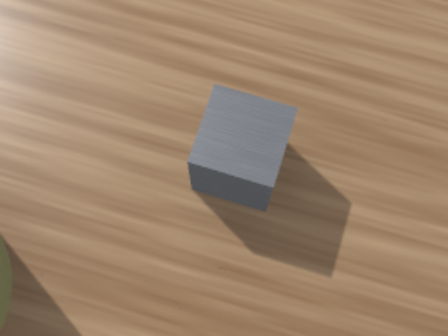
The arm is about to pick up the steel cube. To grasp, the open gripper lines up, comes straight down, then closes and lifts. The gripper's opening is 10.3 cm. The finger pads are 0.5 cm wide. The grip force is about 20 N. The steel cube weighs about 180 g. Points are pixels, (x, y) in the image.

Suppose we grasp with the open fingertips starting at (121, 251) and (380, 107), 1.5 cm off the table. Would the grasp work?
No.
